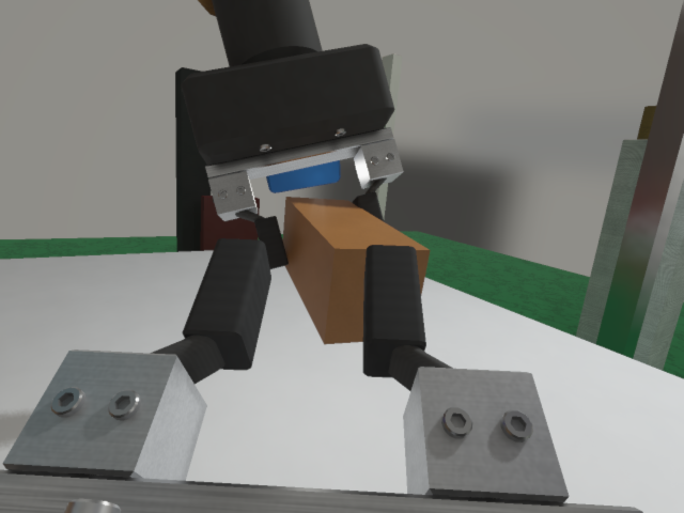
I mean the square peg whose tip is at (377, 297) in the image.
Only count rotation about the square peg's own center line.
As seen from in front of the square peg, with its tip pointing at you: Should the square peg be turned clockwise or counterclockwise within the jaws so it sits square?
counterclockwise
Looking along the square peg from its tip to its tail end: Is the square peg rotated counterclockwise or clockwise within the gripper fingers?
clockwise
